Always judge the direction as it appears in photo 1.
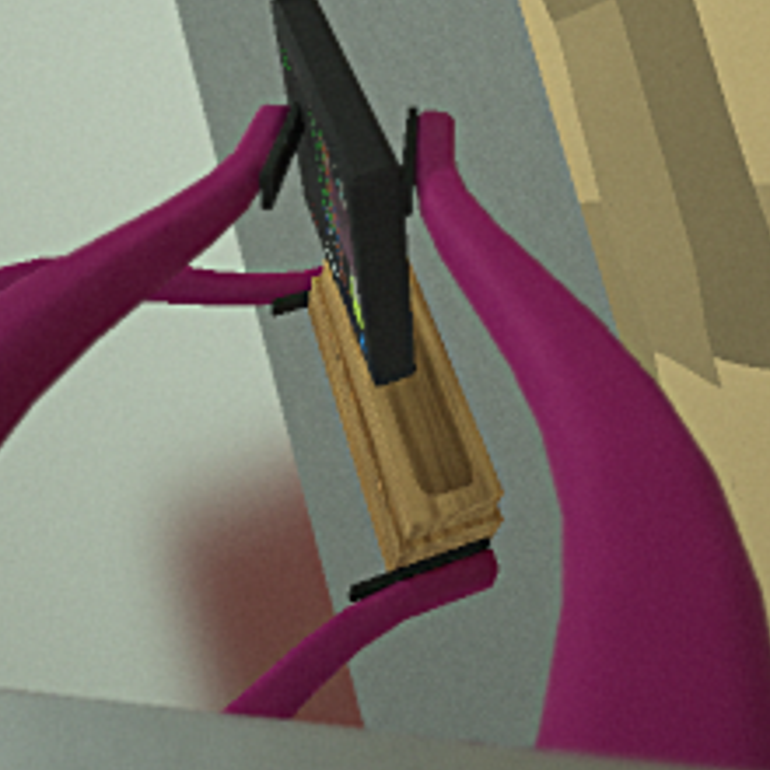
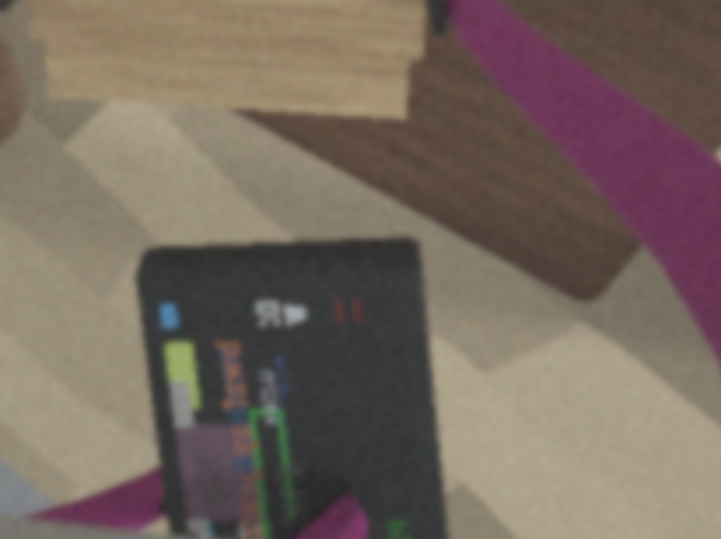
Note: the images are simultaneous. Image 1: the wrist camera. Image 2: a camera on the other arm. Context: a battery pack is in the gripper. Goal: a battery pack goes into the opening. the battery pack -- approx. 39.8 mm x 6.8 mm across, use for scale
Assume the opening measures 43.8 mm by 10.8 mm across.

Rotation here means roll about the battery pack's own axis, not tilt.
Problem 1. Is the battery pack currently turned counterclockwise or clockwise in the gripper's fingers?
counterclockwise
